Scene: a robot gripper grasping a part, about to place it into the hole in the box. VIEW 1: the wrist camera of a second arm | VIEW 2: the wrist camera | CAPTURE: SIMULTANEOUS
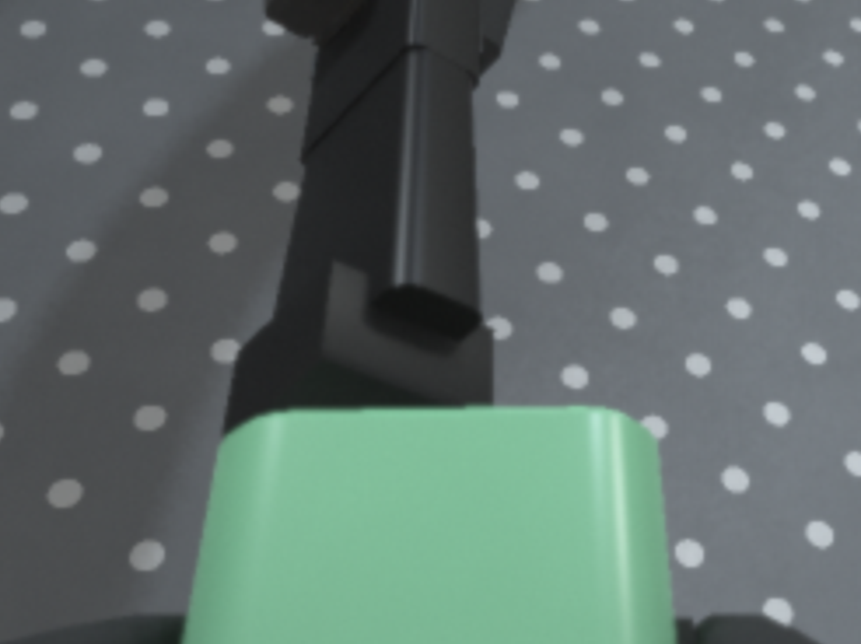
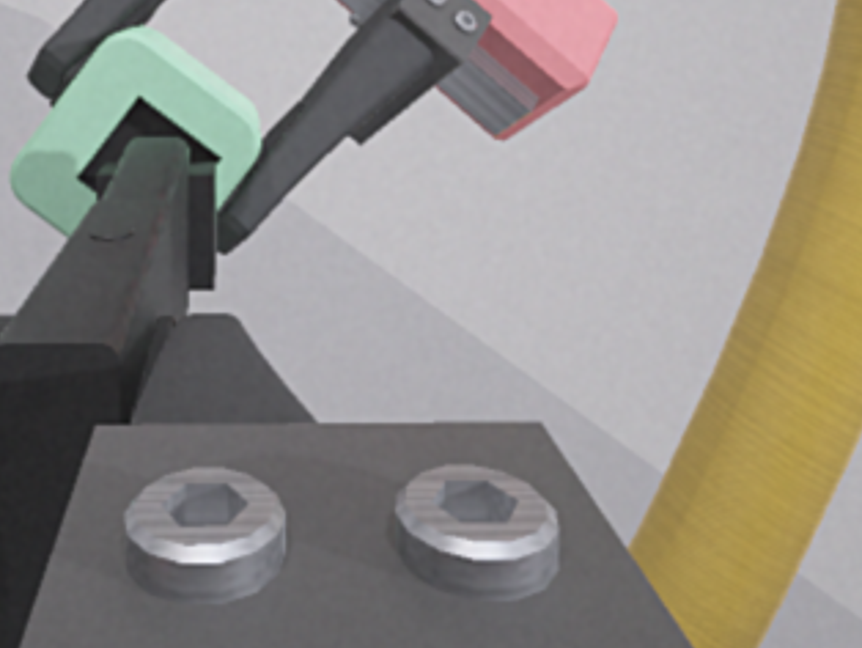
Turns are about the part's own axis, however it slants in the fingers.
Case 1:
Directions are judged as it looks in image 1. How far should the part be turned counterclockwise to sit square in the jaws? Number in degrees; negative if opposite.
0
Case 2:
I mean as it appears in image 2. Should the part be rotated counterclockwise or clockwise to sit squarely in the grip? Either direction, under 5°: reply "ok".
ok
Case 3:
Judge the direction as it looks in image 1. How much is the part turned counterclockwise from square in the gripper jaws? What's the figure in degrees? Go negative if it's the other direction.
0
